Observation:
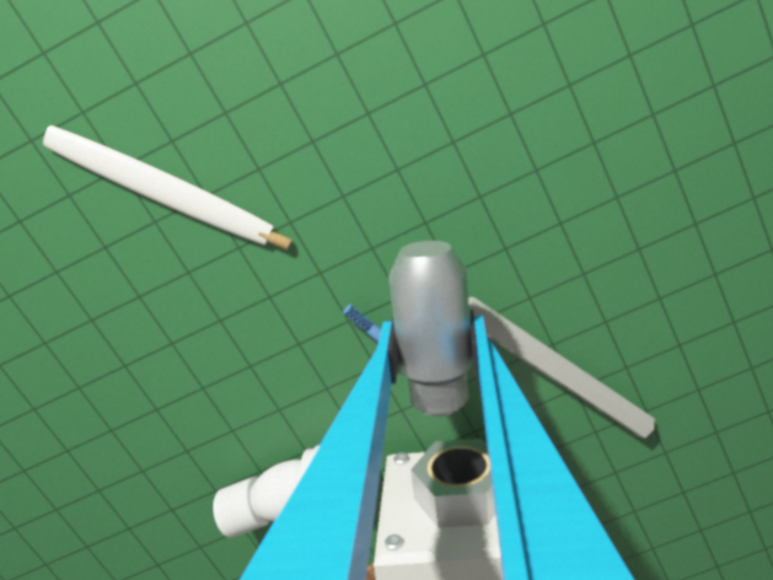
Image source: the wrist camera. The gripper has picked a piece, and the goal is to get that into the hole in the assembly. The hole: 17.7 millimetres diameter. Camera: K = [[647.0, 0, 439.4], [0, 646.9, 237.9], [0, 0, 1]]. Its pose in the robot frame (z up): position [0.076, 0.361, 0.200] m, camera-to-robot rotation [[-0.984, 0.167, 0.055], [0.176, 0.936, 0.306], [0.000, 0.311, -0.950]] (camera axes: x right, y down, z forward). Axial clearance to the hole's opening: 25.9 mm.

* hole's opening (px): x=458, y=465
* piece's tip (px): x=440, y=404
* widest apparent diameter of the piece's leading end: 41 px
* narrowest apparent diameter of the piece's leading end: 22 px
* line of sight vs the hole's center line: 53°
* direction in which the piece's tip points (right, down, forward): [0.08, 0.95, 0.31]
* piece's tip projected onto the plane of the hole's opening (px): x=447, y=478
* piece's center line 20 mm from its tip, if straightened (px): x=434, y=343

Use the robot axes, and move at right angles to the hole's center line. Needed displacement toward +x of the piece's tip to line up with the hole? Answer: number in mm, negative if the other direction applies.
-4

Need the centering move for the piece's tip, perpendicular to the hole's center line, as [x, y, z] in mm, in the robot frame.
[-3.8, 0.4, -5.6]

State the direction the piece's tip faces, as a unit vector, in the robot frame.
[0.09, 1.00, 0.00]

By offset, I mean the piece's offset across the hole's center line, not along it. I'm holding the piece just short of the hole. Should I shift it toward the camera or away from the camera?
I should shift it away from the camera.

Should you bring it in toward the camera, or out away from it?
Out away from it

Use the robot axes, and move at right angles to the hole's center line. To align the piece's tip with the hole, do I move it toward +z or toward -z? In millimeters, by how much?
6 mm -z

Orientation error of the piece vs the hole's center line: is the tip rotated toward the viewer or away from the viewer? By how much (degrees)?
0°
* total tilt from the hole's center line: 0°
